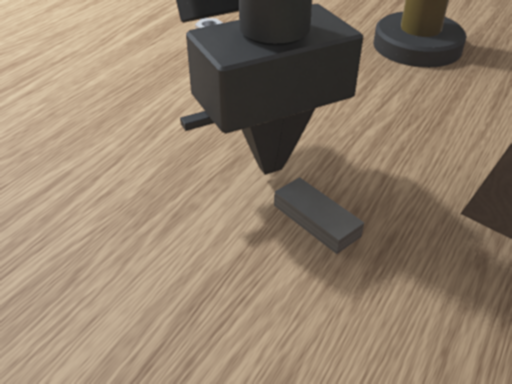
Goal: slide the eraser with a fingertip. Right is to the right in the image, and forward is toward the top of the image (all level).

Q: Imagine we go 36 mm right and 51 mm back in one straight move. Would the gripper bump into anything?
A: Yes.
